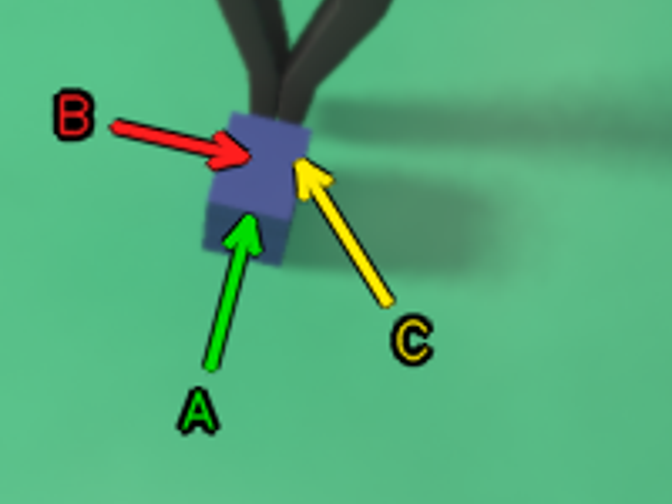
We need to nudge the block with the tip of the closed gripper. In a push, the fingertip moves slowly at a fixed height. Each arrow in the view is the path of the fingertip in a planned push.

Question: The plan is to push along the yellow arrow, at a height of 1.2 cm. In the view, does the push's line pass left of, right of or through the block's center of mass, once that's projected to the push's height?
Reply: Right of it

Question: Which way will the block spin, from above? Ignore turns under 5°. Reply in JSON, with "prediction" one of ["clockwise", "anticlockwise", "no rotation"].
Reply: {"prediction": "anticlockwise"}
